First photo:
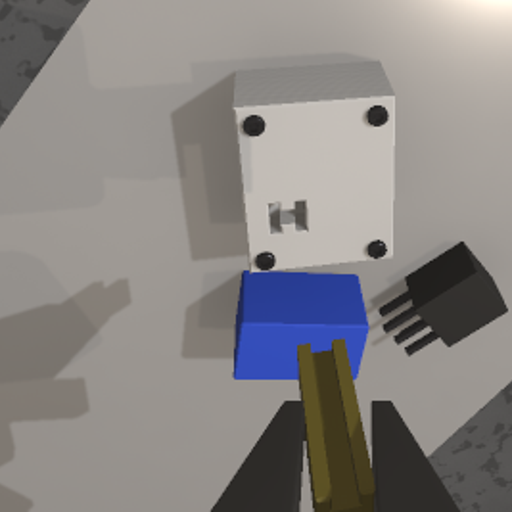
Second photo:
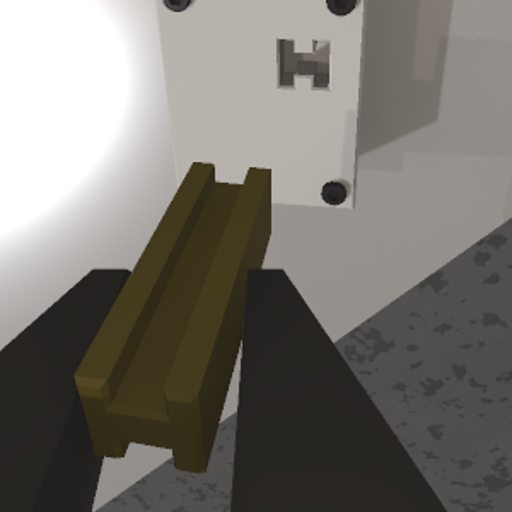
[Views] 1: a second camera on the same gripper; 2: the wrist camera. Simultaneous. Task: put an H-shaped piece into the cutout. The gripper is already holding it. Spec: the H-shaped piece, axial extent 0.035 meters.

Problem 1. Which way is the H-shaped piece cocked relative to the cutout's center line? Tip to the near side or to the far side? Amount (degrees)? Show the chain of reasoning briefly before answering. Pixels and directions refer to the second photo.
Tip at (234, 195)
30 mm back along its center line: (160, 379)
If it were straight, that would be at (171, 377)
The difference has a component of 5.3 px to the far side
At about 6.71 px/mm, that's 5.3 / 6.71 = 0.8 mm
Its rear end leans asin(0.8 / 30) = 2° that way, so its tip points to the near side
Answer: 2° to the near side

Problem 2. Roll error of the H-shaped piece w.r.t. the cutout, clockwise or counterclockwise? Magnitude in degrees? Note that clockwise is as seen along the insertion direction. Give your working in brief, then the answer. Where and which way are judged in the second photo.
Across its tip, its midline runs from (200, 192) to (268, 199)
Matched to the cutout, that would run from (200, 192) to (268, 198)
So it's rolled about 1° clockwise
Answer: 1° clockwise

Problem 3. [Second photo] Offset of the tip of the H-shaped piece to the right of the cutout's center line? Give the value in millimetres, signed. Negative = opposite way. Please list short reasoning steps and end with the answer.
Tip at (234, 195), cutout at (304, 64)
Gap along the axis ≈ 52.0 mm
Pushed straight in, it lands at (280, 63)
Its miss has a component of 23.4 px left
Scale that way ≈ 4.42 px/mm
Offset = 23.4 / 4.42 = 5.3 mm
Answer: -5.3

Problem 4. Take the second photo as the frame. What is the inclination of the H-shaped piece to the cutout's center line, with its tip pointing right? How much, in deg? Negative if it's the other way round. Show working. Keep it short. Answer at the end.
Tip at (234, 195)
30 mm back along its center line: (160, 379)
If it were straight, that would be at (171, 377)
The difference has a component of 9.5 px left
At about 10.42 px/mm, that's 9.5 / 10.42 = 0.9 mm
Its rear end leans asin(0.9 / 30) = 2° that way, so its tip points right
Answer: +2

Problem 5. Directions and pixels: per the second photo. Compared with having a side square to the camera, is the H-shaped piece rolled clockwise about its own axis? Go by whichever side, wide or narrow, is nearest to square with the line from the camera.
no
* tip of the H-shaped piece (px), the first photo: (321, 357)
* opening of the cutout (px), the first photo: (287, 218)
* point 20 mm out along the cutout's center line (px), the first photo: (290, 263)
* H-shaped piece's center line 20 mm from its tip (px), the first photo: (333, 437)
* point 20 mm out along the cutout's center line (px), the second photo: (295, 103)
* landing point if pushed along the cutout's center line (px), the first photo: (305, 217)
